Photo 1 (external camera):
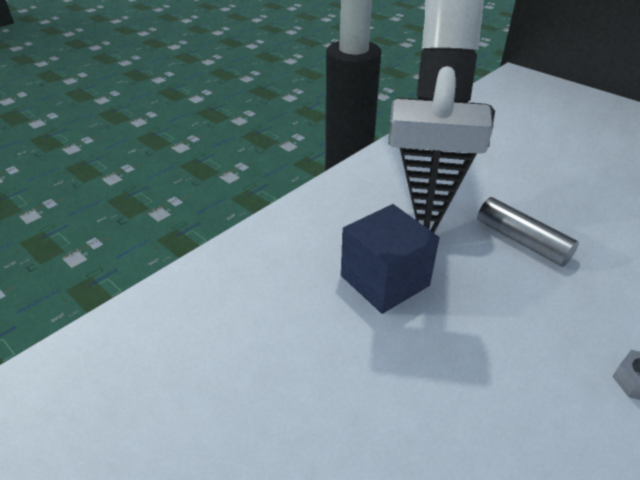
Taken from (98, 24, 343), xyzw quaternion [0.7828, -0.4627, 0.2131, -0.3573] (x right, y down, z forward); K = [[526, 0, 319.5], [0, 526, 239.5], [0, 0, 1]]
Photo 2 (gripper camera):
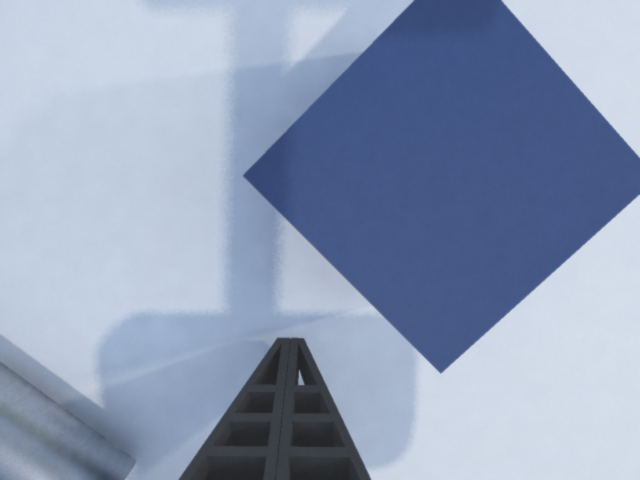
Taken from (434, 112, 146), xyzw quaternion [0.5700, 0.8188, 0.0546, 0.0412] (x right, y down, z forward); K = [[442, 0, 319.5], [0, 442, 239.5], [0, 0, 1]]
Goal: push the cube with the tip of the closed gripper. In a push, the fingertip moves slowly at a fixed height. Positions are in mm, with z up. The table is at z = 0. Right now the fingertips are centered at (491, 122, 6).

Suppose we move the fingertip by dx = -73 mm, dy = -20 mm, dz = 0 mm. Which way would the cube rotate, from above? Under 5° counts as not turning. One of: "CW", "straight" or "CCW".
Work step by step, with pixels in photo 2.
The push goes from (291, 351) to (309, 116).
In photo 2, it goes mostly up.
The center of mass is at (418, 177). Projected to the push's height, it's at (402, 177).
The push's line passes left of the center of mass.
Pushing up, left of the center of mass, turns it clockwise.
Answer: CW
